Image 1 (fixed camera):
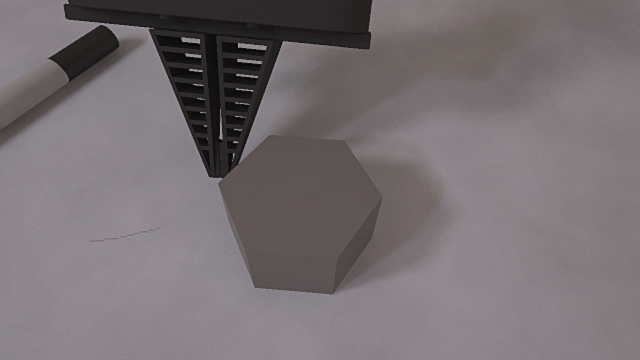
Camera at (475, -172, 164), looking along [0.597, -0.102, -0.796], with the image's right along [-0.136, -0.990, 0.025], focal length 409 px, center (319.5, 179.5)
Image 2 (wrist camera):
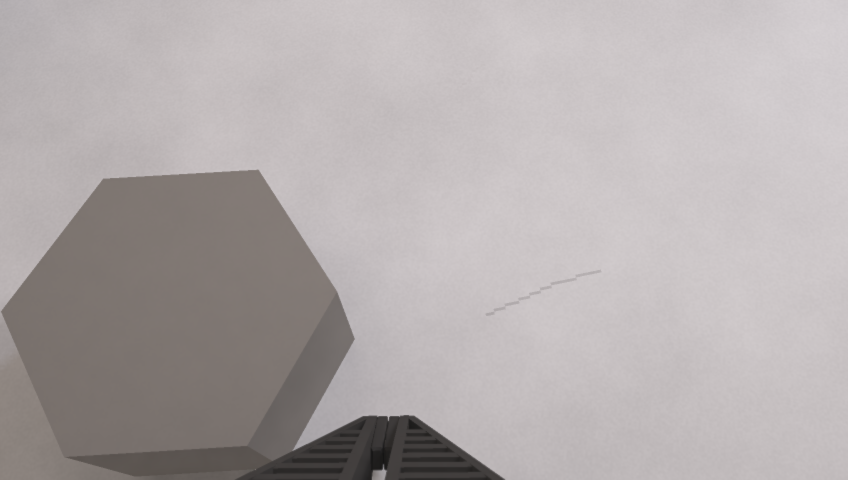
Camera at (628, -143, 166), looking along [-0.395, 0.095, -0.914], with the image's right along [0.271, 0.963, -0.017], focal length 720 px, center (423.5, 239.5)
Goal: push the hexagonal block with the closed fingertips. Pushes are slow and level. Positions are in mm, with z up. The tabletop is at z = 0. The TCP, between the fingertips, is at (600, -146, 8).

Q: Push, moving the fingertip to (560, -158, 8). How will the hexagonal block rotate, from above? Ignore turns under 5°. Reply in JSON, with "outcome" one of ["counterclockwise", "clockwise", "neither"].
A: {"outcome": "counterclockwise"}

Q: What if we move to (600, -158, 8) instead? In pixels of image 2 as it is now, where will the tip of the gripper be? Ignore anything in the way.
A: (331, 442)

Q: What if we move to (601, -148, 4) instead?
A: (383, 439)

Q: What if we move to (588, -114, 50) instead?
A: (533, 267)
